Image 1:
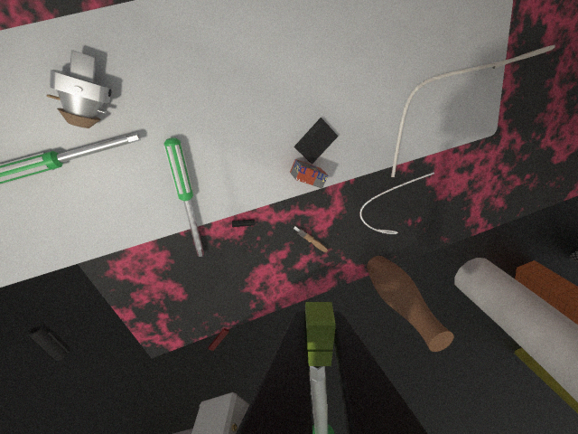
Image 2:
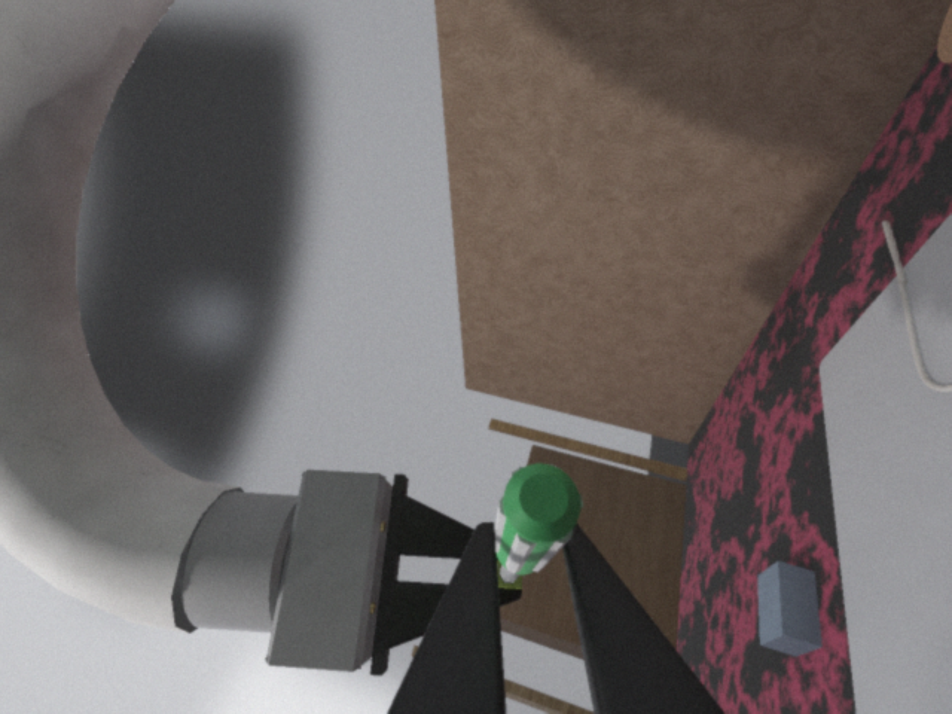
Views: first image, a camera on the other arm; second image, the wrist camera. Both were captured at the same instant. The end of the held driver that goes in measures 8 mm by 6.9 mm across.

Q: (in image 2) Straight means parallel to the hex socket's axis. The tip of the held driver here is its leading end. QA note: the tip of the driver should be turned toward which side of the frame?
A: Right

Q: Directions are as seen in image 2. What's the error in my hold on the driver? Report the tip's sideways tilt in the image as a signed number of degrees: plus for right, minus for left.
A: -3°

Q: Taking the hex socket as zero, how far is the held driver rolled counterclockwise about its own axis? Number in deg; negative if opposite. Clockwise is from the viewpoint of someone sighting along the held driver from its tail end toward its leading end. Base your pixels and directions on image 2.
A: 0

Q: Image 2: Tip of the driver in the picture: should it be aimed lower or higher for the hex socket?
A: higher

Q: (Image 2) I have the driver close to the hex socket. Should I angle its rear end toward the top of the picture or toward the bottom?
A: Bottom

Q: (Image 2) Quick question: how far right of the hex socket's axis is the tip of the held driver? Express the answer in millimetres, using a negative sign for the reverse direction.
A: 0
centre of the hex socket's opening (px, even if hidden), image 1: (317, 354)
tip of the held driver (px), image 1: (316, 361)
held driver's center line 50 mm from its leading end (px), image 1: (320, 413)
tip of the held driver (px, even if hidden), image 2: (508, 574)
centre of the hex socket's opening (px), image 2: (508, 574)
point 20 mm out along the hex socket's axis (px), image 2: (508, 573)
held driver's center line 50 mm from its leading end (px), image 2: (515, 558)
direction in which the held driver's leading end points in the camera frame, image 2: [0.01, 0.49, 0.87]
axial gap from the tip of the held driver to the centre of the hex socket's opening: 5 mm
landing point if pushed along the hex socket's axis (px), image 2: (508, 574)
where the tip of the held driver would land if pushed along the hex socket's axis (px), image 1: (317, 354)

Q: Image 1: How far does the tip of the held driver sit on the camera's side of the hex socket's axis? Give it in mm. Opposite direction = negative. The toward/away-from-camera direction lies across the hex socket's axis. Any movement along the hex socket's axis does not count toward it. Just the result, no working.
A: 0

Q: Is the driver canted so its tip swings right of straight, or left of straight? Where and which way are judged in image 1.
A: Left

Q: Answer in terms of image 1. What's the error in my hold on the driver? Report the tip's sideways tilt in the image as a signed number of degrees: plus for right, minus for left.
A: -5°
